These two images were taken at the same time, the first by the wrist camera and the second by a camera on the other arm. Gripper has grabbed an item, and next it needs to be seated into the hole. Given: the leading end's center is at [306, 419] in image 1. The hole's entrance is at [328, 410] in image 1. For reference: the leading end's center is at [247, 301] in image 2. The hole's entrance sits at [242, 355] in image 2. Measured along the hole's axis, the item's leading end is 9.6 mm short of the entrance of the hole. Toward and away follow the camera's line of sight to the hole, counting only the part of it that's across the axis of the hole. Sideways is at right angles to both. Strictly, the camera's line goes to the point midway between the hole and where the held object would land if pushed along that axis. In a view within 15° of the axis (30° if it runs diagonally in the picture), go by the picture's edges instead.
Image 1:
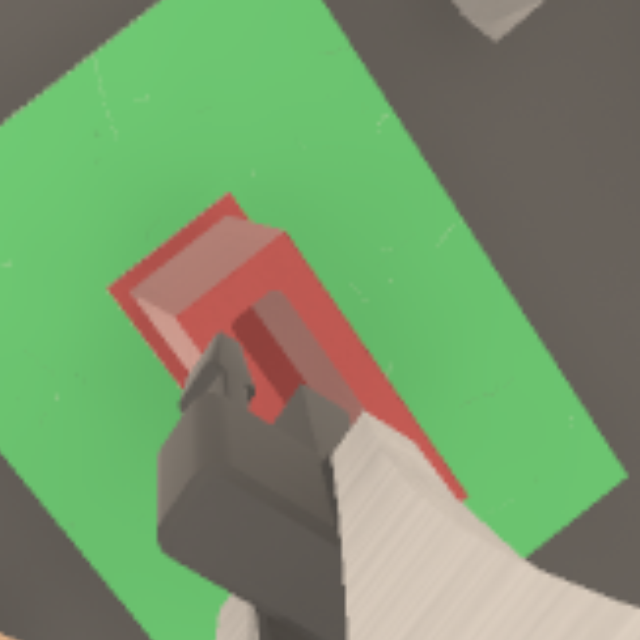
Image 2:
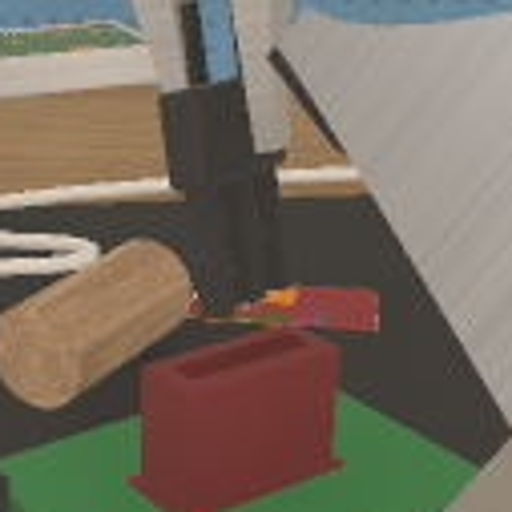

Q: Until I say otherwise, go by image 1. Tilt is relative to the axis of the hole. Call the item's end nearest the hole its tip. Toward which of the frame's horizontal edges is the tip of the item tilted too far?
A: Toward the top edge
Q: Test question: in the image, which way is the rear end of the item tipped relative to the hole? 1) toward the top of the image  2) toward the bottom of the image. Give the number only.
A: 2
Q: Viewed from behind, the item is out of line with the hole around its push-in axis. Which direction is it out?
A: Counterclockwise
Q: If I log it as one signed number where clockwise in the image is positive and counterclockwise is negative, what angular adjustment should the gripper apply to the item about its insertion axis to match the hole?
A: 22°
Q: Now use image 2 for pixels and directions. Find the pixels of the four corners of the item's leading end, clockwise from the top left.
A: [200, 317], [265, 286], [292, 286], [228, 317]
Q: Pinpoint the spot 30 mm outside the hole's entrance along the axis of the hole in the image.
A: [248, 216]
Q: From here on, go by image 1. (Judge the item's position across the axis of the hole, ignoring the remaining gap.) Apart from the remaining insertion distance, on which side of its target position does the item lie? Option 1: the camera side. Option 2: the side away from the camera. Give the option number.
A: 1
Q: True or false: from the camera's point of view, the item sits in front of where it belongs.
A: True
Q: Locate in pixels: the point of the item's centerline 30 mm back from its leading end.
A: [333, 532]
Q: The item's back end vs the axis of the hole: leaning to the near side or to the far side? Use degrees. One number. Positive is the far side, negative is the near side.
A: -5
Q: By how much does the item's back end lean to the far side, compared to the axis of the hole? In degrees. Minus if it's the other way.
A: -5
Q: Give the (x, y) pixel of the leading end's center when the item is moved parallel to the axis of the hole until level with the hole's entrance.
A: [282, 404]
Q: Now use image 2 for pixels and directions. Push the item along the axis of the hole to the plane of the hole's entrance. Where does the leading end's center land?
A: [245, 344]
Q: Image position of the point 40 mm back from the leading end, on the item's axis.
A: [221, 106]
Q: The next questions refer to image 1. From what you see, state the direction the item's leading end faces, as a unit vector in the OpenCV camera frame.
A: [-0.02, -0.41, 0.91]
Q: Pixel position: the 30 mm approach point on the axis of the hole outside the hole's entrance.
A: [422, 465]
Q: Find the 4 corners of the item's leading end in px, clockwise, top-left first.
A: [218, 329], [425, 458], [390, 505], [185, 379]
